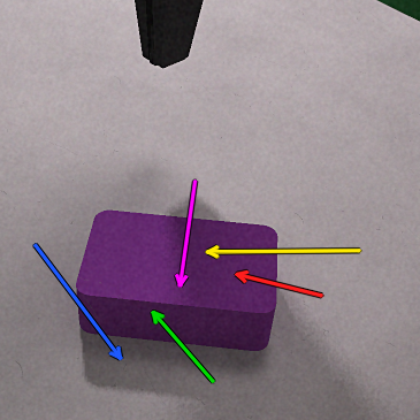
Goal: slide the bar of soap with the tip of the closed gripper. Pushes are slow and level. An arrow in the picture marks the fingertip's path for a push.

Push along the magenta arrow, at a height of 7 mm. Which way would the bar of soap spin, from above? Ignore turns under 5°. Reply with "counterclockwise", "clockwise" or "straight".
straight
